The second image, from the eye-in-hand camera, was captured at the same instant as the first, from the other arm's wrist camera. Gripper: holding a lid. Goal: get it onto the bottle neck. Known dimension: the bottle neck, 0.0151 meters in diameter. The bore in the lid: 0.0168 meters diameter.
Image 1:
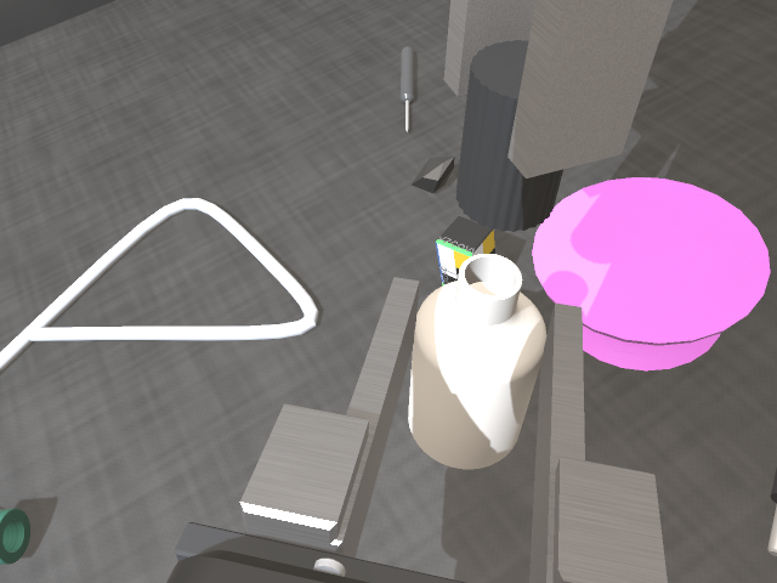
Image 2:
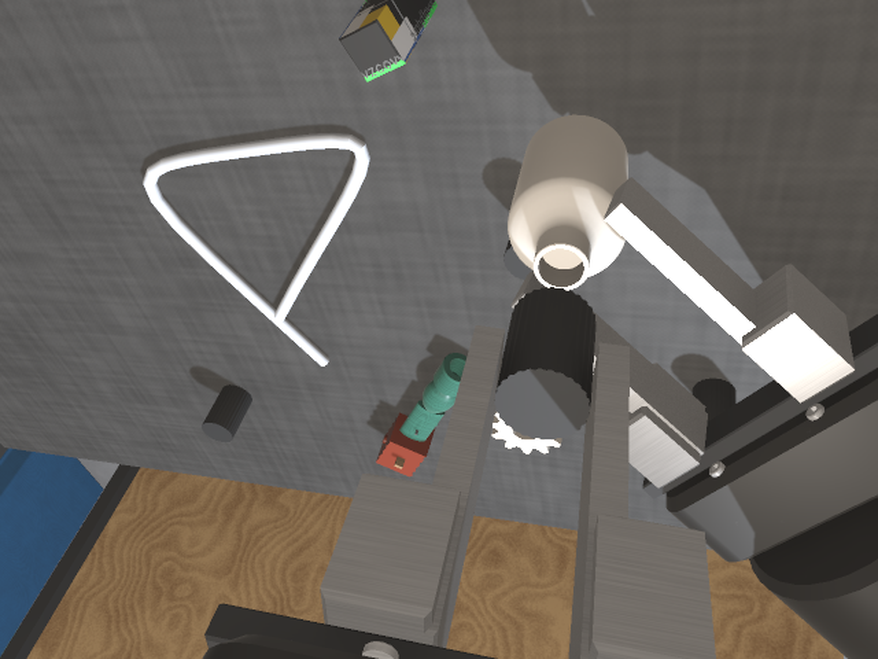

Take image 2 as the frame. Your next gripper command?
It's lined up and straight, so push it straight on.
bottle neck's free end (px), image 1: (490,275)
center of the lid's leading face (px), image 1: (504,197)
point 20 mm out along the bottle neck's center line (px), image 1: (502,212)
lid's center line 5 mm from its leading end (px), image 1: (508,179)
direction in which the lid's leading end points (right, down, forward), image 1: [-0.02, 0.67, 0.74]
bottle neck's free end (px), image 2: (560,268)
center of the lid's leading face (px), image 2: (553,321)
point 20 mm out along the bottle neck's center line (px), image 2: (554,311)
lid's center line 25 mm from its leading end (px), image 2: (543,390)
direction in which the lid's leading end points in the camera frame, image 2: [0.19, -0.59, 0.78]
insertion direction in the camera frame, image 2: [0.19, -0.59, 0.78]
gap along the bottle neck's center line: 24.0 mm
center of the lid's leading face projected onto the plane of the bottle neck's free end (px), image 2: (560,268)
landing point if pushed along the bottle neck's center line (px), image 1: (490,275)
